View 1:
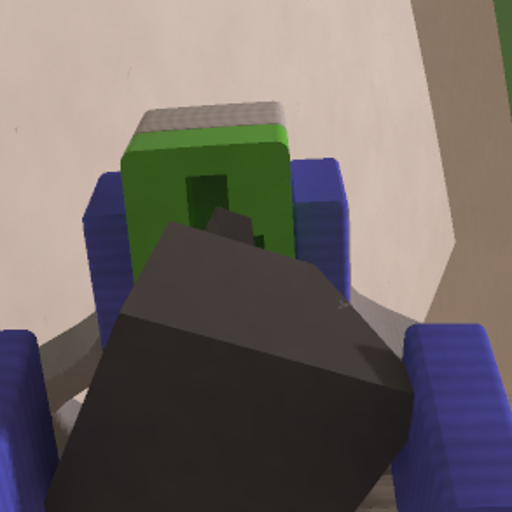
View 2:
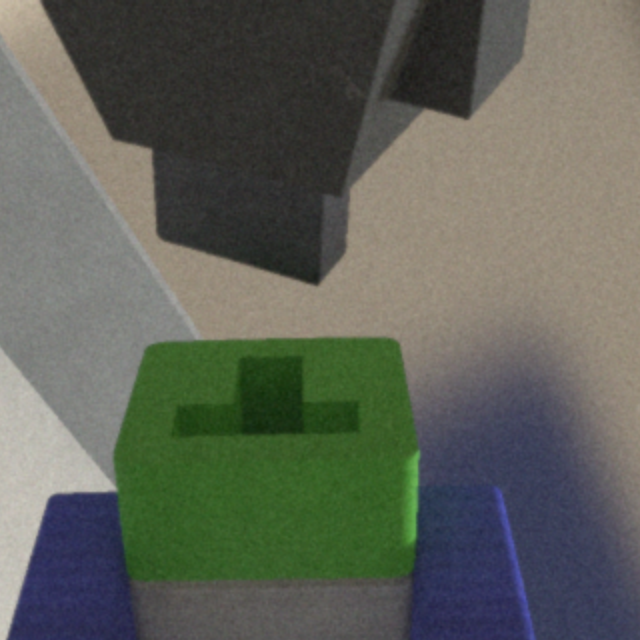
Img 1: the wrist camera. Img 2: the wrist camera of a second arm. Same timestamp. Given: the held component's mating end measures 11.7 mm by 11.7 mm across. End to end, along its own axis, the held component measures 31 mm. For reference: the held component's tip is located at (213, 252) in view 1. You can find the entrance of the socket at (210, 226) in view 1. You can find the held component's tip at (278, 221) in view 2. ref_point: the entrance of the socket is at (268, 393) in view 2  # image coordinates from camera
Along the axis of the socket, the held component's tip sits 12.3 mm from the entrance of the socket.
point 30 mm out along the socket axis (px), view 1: (194, 332)
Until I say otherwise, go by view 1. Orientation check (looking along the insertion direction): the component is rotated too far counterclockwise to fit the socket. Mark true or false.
False
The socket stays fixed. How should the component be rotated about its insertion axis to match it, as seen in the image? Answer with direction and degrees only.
counterclockwise 26 degrees
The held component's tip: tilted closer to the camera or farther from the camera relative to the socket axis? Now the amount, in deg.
15° closer
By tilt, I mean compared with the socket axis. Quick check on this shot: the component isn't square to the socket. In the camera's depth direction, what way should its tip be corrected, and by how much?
Away from the camera, 15°
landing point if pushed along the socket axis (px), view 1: (217, 216)
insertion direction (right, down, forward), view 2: [0.02, 0.81, 0.58]
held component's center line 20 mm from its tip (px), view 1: (219, 381)
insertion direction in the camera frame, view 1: [0.04, -0.50, 0.87]
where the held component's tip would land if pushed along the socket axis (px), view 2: (283, 385)
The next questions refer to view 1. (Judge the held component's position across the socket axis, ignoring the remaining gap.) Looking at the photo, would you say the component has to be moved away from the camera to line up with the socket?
Yes
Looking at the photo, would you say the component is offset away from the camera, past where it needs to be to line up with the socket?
No
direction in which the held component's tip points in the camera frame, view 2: [-0.03, 0.62, 0.78]
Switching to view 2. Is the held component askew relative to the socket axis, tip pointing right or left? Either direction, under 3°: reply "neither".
neither
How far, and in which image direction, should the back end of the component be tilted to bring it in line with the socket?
2° to the left
